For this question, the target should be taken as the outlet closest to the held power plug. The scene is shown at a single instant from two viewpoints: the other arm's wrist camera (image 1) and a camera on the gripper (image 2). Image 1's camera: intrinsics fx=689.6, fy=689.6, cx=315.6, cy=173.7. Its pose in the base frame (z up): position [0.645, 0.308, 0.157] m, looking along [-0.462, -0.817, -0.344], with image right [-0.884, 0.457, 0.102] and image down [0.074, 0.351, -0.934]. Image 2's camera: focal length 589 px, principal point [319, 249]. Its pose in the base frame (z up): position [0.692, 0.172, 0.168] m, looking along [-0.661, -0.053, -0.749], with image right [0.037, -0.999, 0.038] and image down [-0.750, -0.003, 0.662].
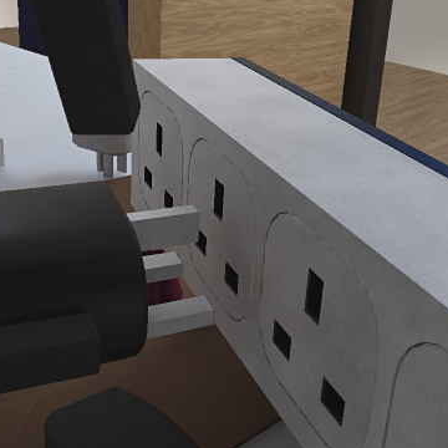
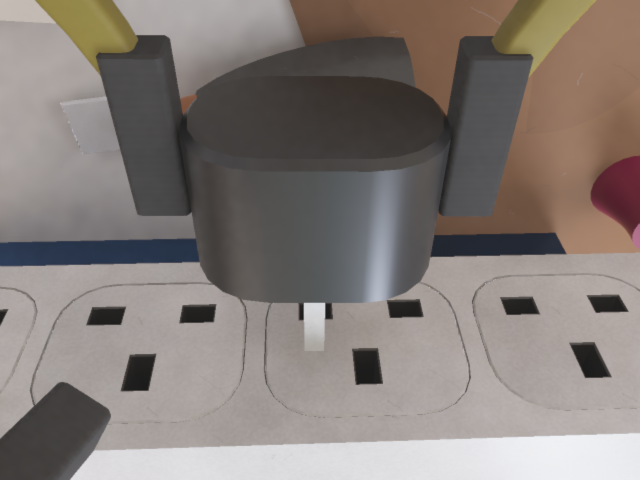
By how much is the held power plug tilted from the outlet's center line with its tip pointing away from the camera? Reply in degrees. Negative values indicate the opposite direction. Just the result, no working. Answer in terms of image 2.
-1
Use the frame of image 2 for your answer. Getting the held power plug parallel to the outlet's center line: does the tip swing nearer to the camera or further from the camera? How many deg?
1° further
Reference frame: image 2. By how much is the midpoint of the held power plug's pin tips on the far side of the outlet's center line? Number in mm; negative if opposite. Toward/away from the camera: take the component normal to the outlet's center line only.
-1.1
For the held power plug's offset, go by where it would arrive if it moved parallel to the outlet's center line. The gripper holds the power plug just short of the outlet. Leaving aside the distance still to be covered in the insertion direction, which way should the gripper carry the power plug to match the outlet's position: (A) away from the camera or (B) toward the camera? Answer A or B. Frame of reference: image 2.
A
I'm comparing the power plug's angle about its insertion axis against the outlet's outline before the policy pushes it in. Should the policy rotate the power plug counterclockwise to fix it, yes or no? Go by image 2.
Yes.
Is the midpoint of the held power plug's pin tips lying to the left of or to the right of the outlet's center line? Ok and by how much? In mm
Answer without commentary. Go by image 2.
11.5 mm left
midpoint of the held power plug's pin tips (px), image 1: [195, 251]
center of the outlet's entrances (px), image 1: [217, 226]
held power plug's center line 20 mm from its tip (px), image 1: [111, 265]
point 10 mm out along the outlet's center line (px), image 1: [180, 231]
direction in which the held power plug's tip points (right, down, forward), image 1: [0.87, -0.10, 0.48]
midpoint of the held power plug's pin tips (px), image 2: [314, 311]
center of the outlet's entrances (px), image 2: [363, 339]
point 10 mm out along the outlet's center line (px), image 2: [366, 310]
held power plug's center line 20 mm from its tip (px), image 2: [314, 241]
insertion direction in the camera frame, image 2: [0.00, 0.75, 0.66]
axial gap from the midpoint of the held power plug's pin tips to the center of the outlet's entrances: 10.0 mm
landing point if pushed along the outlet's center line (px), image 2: [314, 341]
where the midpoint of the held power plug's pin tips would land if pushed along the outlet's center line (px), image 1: [234, 245]
